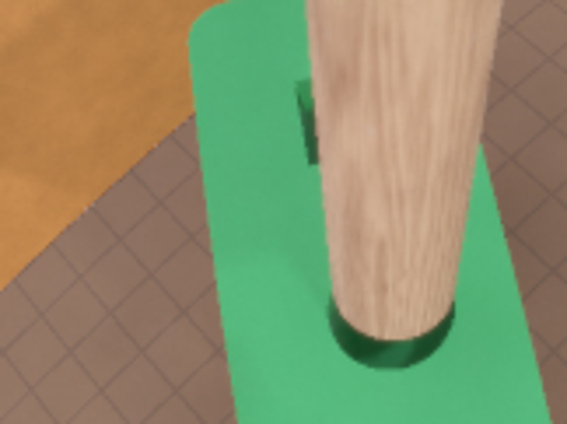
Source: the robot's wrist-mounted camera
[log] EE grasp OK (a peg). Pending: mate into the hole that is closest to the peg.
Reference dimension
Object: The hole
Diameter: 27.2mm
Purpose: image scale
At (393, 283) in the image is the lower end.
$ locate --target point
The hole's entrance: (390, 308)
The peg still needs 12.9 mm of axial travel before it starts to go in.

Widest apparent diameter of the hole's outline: 129 px
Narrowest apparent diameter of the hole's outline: 120 px
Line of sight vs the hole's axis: 20.2°
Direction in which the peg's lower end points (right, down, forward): [-0.07, 0.33, 0.94]
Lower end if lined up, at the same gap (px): (382, 287)
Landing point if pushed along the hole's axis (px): (401, 304)
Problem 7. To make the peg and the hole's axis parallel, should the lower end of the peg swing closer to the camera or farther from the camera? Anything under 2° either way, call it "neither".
Farther
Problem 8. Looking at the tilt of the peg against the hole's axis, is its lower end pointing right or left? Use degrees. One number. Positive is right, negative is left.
-8.9
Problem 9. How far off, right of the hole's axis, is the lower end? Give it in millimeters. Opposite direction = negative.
+2.3
